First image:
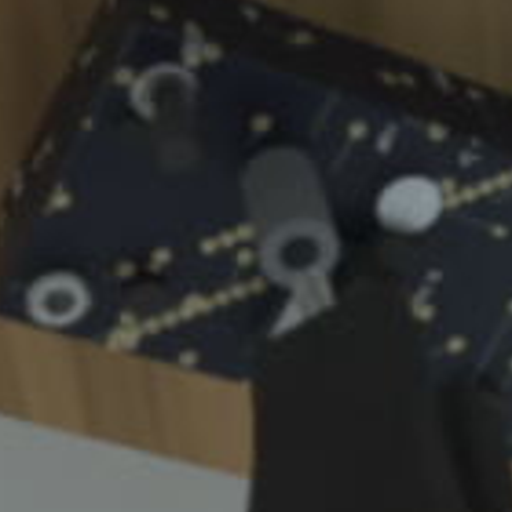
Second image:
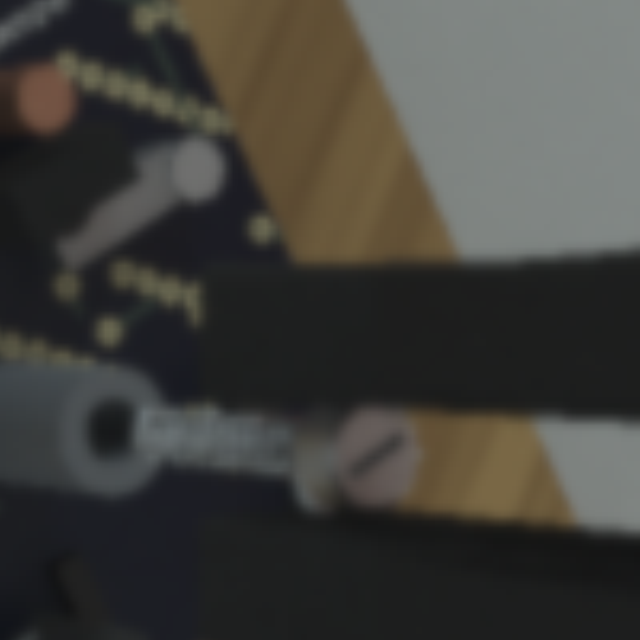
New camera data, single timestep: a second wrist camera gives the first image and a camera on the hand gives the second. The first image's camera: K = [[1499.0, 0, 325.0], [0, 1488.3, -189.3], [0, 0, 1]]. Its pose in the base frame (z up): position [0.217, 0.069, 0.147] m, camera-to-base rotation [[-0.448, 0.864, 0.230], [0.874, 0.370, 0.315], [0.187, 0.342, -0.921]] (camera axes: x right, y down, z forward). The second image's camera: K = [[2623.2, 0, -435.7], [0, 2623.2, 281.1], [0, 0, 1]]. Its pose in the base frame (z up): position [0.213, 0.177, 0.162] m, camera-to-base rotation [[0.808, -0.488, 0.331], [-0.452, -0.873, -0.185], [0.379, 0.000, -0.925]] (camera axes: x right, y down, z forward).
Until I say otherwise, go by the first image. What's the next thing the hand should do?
It's lined up and straight, so push it straight in.
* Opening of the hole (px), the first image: x=299, y=253
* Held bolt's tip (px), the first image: x=309, y=281
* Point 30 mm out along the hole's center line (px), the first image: x=367, y=497
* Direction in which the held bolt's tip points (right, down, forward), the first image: [-0.19, -0.34, 0.92]
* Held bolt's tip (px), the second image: x=154, y=434
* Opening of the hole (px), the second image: x=114, y=430
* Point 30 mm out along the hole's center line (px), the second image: x=471, y=463
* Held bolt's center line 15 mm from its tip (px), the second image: x=323, y=450
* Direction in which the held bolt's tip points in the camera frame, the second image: [-0.38, 0.00, 0.93]
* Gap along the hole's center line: 4.2 mm
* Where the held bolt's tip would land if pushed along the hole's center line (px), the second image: x=111, y=430
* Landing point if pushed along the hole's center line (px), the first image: x=301, y=252

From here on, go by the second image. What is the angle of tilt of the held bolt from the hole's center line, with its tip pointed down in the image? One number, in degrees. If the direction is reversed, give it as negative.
0
